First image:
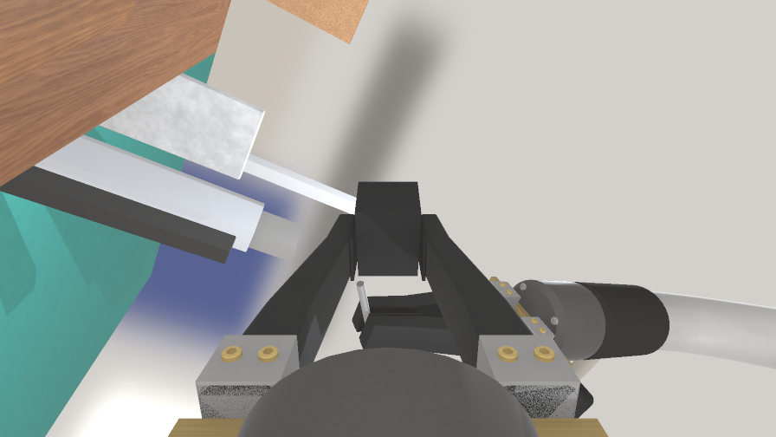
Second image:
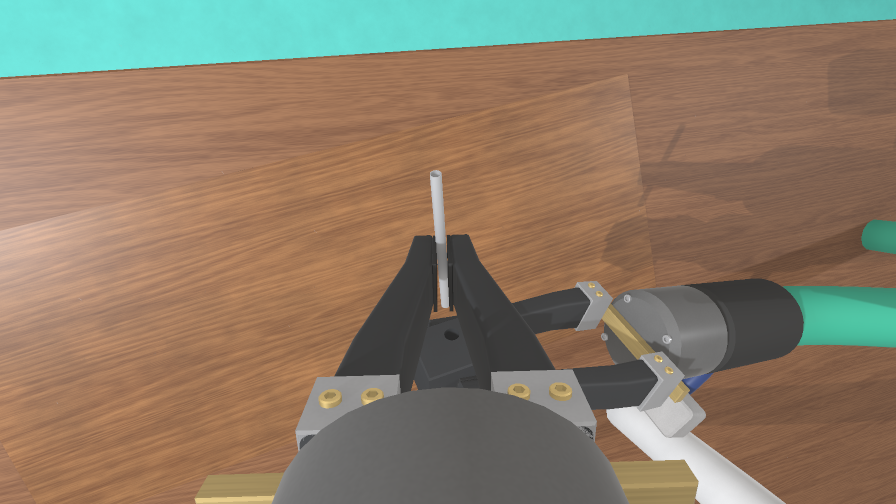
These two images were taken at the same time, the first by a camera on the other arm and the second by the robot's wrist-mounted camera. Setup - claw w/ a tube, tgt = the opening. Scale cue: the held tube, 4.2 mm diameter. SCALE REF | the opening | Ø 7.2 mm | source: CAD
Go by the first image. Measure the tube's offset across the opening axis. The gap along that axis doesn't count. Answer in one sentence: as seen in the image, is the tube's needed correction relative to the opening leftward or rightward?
Its needed correction is rightward.

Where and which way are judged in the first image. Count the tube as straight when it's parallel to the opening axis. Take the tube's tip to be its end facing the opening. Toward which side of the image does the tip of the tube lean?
Left

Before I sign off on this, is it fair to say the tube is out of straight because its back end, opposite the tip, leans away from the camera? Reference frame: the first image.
Yes

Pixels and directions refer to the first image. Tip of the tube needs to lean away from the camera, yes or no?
Yes

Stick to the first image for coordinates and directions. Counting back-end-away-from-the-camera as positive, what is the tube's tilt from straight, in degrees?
3 degrees
